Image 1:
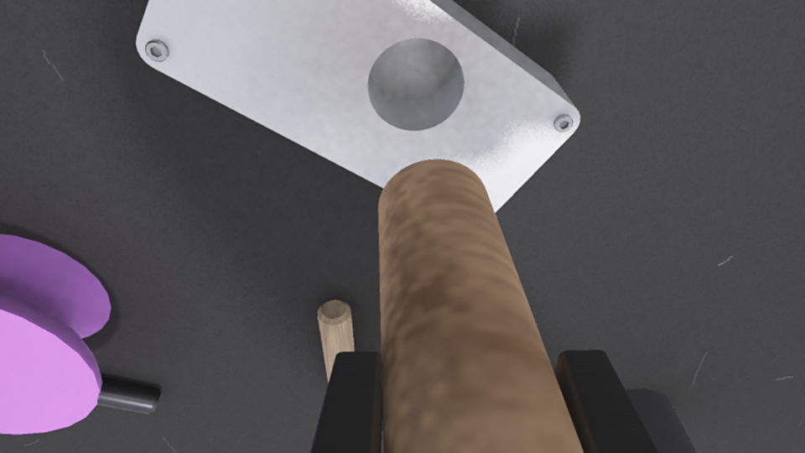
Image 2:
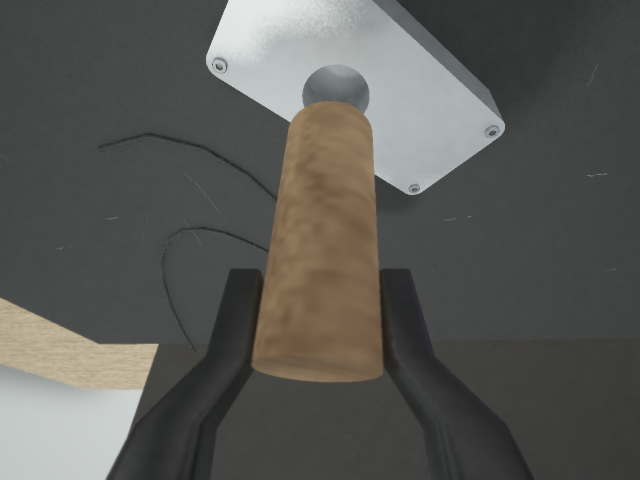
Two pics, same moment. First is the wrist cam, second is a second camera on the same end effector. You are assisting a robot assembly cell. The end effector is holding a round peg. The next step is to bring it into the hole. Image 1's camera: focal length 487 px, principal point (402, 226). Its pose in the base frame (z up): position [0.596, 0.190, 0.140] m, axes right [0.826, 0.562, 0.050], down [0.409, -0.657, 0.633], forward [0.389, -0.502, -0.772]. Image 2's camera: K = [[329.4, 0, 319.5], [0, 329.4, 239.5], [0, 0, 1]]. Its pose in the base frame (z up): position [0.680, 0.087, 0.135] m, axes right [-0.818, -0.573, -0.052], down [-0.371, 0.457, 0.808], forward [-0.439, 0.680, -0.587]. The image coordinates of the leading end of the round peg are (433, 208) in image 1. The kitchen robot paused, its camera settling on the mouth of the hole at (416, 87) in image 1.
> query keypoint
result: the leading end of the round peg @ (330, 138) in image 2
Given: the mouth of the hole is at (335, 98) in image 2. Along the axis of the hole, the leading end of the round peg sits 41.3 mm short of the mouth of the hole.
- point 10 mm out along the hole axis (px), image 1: (418, 102)
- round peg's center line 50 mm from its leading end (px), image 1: (468, 392)
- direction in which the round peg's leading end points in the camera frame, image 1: [-0.05, -0.58, 0.81]
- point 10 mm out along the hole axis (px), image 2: (335, 112)
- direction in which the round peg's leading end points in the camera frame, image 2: [0.06, -0.85, 0.53]
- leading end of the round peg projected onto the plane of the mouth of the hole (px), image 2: (333, 69)
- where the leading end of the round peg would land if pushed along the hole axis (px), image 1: (419, 124)
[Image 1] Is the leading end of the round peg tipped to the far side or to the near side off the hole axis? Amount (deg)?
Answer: far side, 3.7°
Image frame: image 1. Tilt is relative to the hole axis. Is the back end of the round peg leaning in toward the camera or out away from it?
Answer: toward
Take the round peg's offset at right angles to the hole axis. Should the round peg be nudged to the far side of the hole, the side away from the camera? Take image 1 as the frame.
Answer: No
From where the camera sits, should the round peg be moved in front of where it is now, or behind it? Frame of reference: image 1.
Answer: in front
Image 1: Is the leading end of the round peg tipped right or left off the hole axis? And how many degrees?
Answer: left, 0.8°
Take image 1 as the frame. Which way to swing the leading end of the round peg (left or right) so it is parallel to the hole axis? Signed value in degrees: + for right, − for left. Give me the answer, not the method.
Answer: 0.8
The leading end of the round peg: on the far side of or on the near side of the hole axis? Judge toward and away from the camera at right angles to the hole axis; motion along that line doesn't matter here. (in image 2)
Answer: near side
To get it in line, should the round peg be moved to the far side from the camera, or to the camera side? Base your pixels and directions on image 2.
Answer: To the far side from the camera, 11.6 mm.
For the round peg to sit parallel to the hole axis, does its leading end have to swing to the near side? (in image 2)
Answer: no
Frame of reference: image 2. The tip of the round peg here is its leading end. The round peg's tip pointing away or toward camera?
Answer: toward
